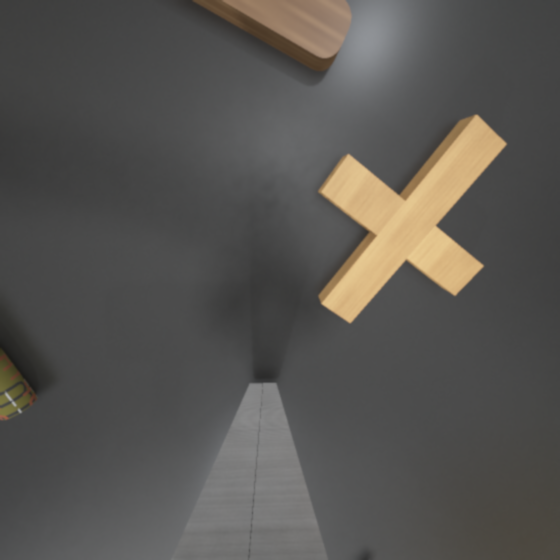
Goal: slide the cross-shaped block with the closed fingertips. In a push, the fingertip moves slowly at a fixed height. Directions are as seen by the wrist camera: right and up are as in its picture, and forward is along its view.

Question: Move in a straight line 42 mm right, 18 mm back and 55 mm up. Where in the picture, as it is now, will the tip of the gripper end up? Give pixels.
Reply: (348, 290)

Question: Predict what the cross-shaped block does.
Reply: It slides along with almost no turn.

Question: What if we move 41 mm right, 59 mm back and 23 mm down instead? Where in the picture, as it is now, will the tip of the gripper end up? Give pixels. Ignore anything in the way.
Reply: (377, 528)
